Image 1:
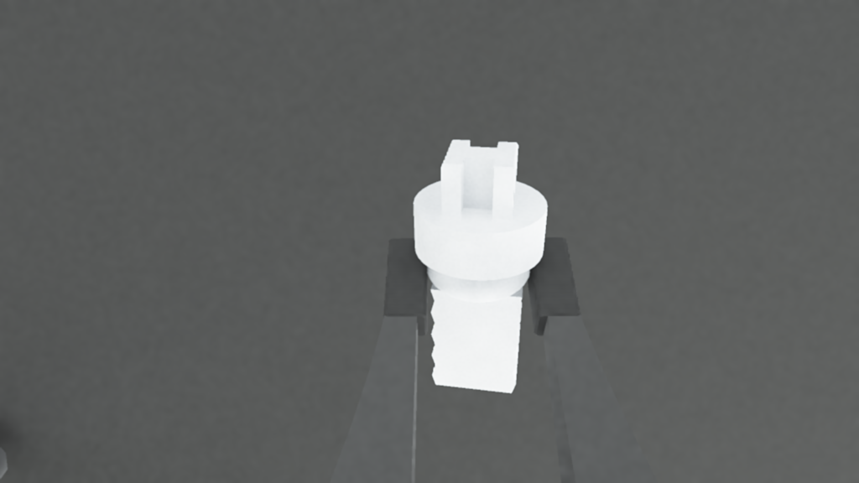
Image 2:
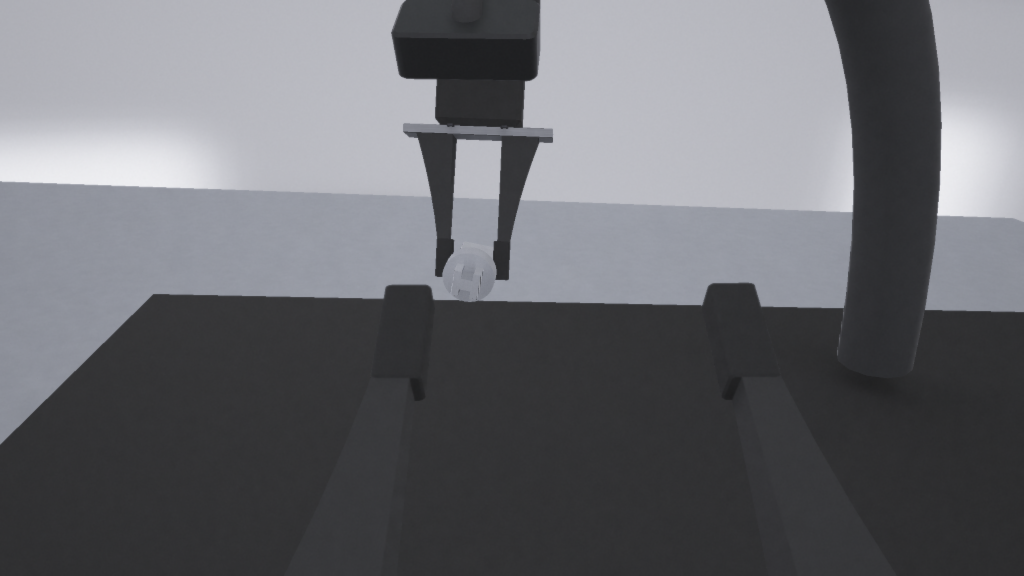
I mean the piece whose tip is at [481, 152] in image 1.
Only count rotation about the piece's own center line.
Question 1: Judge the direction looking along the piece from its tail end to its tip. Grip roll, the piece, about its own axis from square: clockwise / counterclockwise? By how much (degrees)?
9° counterclockwise

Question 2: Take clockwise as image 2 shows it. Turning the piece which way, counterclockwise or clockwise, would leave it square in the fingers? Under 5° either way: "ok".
counterclockwise

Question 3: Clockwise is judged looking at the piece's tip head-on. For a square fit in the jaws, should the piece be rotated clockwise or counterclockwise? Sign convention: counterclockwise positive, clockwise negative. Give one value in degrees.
9
